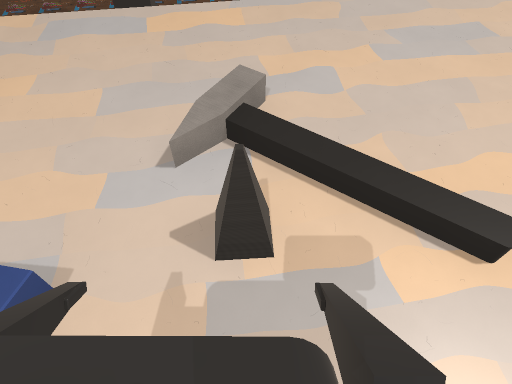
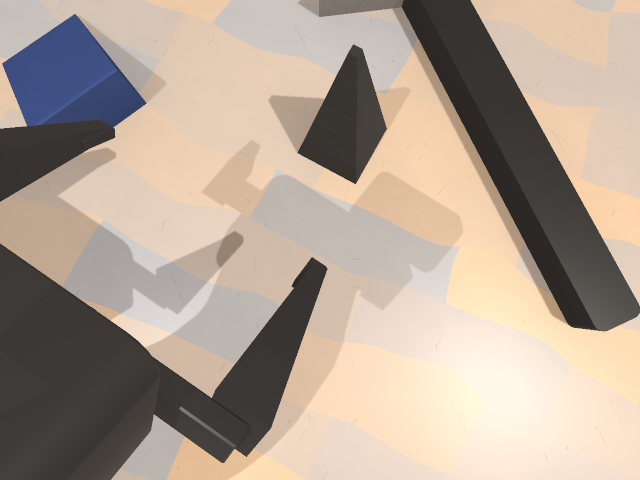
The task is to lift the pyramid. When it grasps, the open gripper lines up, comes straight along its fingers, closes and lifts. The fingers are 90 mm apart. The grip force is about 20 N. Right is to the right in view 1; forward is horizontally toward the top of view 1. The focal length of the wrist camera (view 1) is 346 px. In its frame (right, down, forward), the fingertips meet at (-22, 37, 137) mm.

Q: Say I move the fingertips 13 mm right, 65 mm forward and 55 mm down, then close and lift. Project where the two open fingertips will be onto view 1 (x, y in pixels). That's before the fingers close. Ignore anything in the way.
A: (171, 222) and (312, 223)

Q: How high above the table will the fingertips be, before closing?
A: 45 mm

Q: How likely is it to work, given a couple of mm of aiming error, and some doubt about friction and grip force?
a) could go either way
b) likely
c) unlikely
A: c
